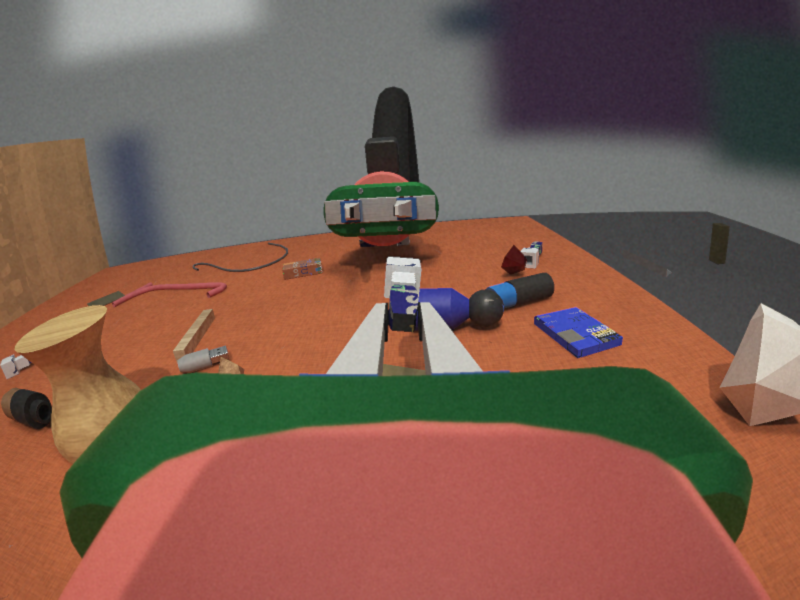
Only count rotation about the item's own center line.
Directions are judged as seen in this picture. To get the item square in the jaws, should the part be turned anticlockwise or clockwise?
anticlockwise
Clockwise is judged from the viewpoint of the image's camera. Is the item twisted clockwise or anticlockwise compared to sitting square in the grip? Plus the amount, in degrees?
5.3 degrees clockwise
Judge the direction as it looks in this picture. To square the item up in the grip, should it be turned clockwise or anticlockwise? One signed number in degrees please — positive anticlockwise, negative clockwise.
+5.3
